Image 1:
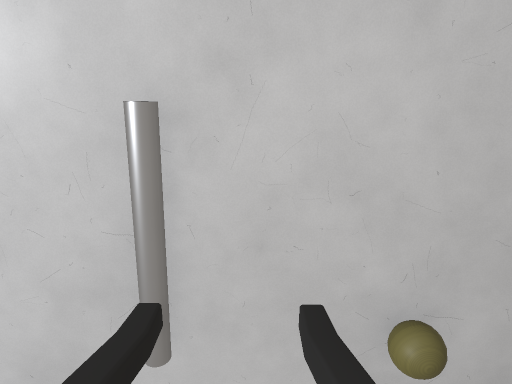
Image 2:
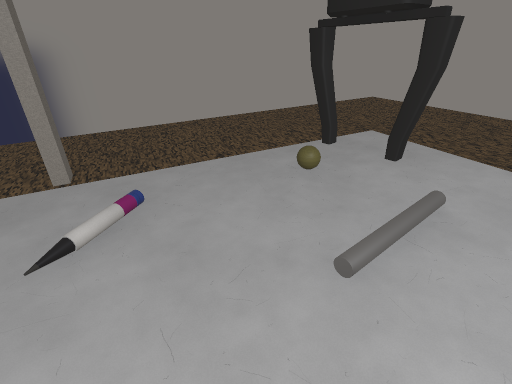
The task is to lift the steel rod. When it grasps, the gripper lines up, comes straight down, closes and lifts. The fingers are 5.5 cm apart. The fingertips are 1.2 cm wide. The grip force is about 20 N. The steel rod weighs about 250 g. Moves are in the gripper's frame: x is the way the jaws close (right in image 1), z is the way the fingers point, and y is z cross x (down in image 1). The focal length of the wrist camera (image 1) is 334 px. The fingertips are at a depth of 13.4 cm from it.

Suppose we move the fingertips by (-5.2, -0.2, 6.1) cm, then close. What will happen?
It's held firmly, and lifts cleanly.
